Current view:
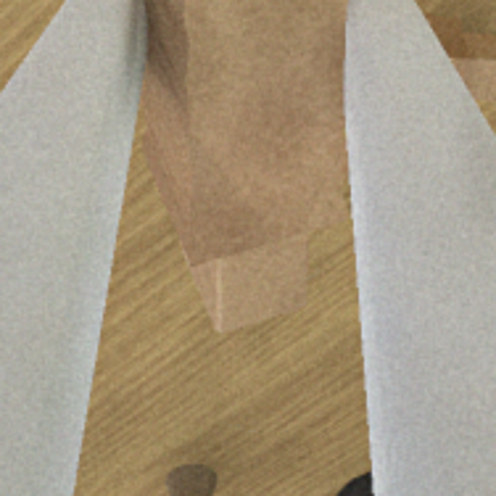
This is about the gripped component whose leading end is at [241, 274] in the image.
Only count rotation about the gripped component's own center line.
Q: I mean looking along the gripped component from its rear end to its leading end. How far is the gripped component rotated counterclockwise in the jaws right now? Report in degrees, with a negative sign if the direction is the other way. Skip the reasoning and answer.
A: 21.9
